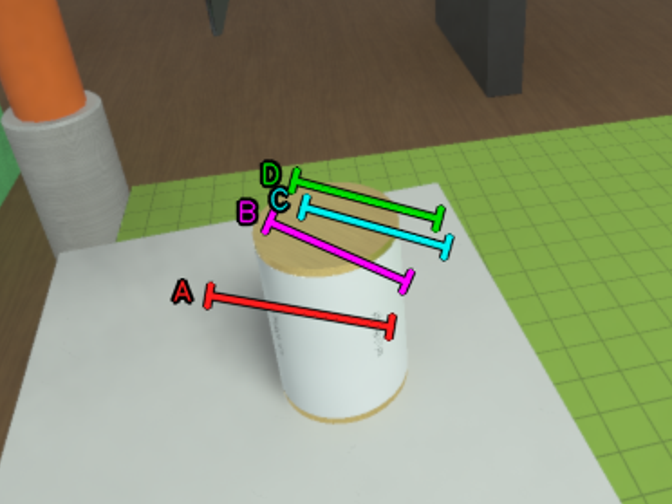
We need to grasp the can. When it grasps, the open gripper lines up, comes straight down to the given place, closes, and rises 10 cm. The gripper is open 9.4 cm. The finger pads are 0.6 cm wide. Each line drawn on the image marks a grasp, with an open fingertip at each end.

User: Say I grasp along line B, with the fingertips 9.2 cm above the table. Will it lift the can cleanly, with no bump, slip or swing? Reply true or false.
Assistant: true
